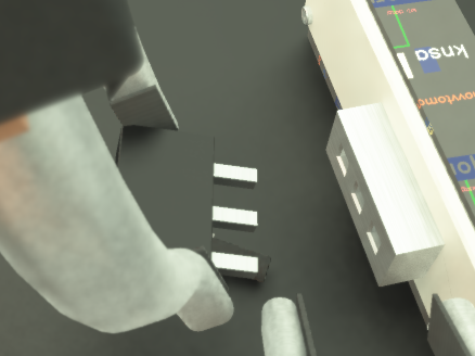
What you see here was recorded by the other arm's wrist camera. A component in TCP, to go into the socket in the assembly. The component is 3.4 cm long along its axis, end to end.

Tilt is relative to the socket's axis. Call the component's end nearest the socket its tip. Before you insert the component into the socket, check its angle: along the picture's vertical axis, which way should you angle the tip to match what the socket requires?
Up

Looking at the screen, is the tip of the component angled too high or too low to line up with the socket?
Too low

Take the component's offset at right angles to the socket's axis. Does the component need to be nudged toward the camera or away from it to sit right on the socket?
Away from it

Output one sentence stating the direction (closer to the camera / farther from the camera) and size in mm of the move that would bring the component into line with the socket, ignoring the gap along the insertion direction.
Move it 18.7 mm farther from the camera.
